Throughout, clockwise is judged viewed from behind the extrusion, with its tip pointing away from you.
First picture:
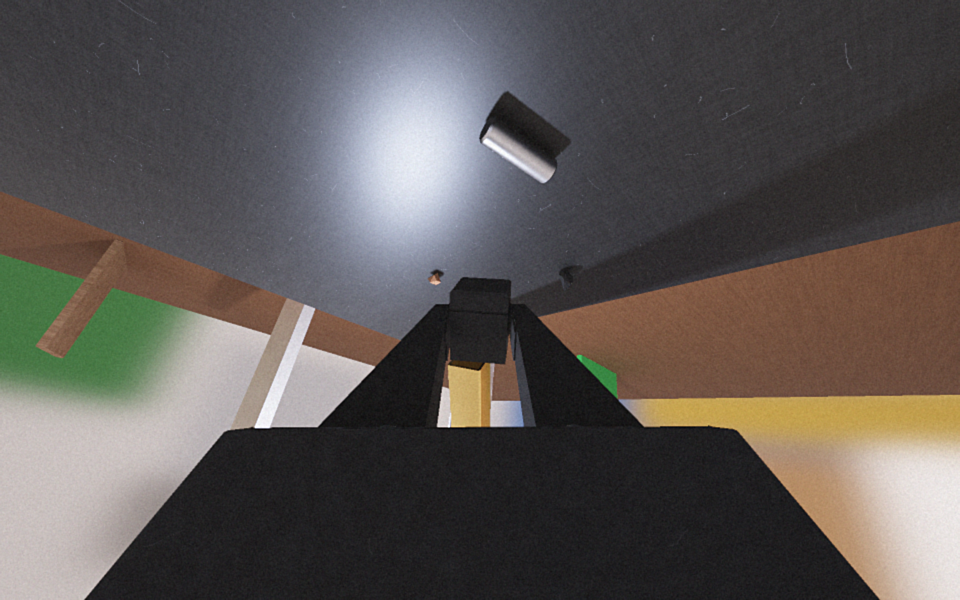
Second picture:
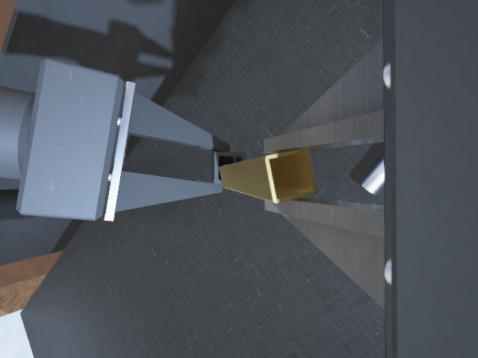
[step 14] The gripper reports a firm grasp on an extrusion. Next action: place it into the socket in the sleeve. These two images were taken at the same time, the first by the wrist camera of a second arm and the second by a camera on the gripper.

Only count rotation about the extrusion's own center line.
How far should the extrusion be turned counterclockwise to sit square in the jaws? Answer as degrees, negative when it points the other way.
-11
